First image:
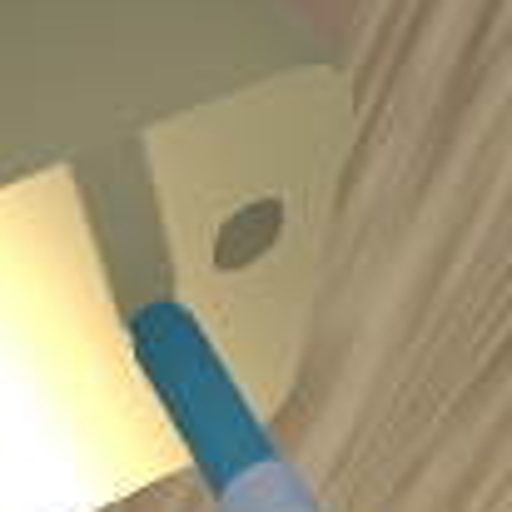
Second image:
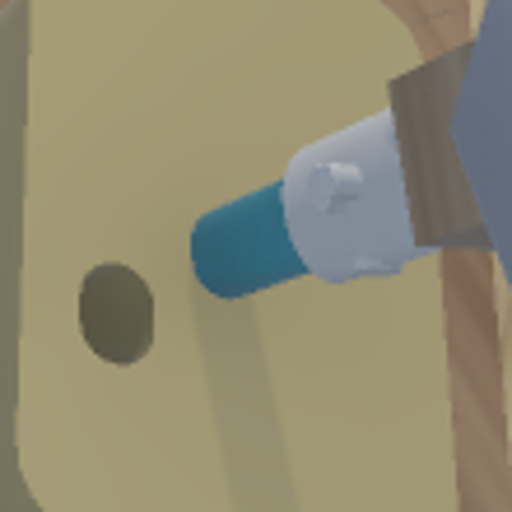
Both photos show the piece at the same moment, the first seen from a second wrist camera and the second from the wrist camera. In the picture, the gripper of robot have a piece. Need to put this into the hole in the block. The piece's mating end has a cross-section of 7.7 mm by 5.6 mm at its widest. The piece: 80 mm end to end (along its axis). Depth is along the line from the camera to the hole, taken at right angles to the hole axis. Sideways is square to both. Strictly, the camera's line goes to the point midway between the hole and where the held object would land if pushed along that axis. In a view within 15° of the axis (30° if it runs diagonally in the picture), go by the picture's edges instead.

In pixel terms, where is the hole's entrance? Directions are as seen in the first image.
(248, 235)
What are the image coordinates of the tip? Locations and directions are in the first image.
(155, 323)
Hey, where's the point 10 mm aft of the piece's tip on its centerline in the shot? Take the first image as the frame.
(210, 416)
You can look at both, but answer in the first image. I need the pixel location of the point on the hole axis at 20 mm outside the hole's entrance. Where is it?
(388, 425)
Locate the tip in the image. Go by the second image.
(214, 258)
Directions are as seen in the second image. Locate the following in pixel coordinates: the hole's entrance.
(116, 313)
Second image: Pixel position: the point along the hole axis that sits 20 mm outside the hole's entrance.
(209, 254)
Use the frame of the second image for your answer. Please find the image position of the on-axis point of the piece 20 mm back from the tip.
(337, 208)
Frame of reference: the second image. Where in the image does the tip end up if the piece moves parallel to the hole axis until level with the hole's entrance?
(212, 259)
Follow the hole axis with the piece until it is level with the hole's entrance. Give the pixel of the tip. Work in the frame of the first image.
(152, 319)
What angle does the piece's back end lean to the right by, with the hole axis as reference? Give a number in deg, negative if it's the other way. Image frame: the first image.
-4
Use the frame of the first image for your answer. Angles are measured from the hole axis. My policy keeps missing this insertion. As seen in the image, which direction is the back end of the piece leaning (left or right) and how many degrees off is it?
Left, 4 degrees
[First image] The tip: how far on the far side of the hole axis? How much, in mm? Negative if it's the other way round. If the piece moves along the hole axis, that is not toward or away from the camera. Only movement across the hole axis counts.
2
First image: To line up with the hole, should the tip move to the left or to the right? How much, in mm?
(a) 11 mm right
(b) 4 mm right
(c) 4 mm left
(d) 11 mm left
a
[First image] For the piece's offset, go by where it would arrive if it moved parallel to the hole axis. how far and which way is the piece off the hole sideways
11 mm left
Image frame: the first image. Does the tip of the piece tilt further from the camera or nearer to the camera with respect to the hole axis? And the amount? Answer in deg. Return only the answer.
4° further
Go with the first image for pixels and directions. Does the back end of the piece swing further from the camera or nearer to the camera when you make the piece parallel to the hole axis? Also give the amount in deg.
4° further
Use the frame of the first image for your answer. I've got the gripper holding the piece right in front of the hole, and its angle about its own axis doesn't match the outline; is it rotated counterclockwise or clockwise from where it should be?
It's rotated 8° counterclockwise from where it should be.
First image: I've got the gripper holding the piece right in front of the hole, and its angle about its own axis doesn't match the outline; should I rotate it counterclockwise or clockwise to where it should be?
Rotate it 8° clockwise.
